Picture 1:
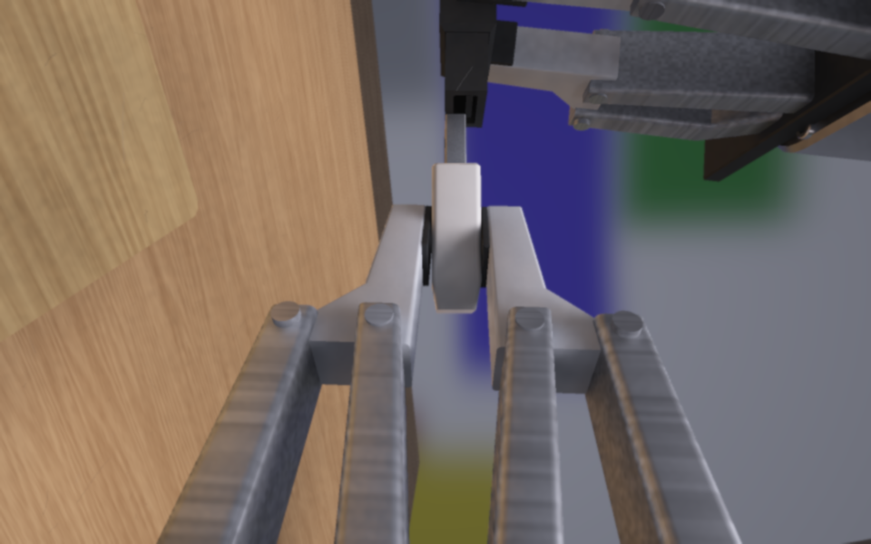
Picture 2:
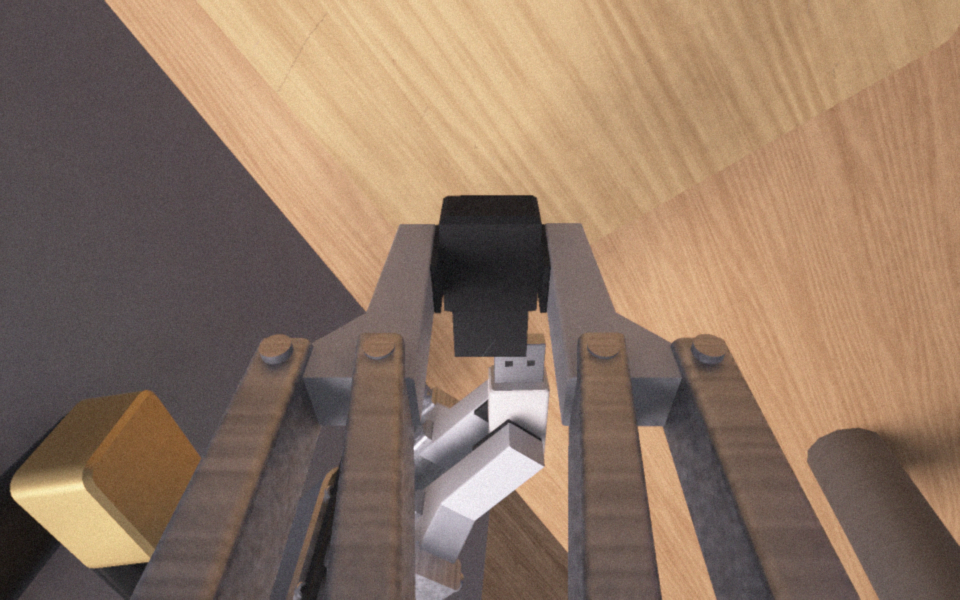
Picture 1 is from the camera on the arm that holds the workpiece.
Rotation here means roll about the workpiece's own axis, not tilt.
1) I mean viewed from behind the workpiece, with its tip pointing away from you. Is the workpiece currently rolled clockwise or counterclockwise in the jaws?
clockwise
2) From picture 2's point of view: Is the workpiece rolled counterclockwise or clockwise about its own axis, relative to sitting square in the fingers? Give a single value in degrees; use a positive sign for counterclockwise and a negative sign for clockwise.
2.4
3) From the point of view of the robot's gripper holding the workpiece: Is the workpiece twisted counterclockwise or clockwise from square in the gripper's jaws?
clockwise
